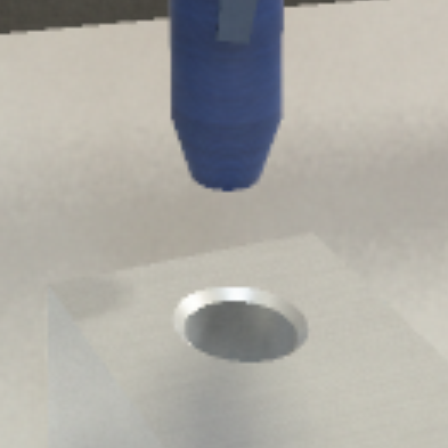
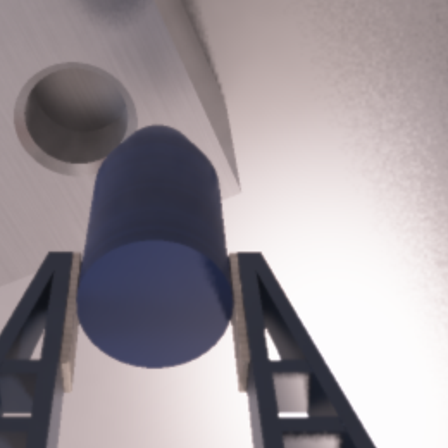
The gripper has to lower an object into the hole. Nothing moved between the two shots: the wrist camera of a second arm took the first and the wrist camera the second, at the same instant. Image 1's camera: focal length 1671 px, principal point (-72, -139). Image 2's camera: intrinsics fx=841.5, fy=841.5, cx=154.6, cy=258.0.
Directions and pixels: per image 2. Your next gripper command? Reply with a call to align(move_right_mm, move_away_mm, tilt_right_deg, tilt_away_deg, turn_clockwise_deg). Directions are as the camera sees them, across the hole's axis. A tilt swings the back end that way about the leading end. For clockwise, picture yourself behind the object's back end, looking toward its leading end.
align(-16.6, 4.7, 1, 1, 0)
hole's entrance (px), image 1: (240, 322)
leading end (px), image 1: (225, 173)
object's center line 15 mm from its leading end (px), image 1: (225, 105)
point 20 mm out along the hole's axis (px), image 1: (244, 231)
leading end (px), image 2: (157, 160)
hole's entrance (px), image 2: (75, 121)
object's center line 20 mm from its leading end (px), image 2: (156, 213)
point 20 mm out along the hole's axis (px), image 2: (67, 166)
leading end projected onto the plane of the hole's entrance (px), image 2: (157, 109)
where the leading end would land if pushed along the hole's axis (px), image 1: (221, 275)
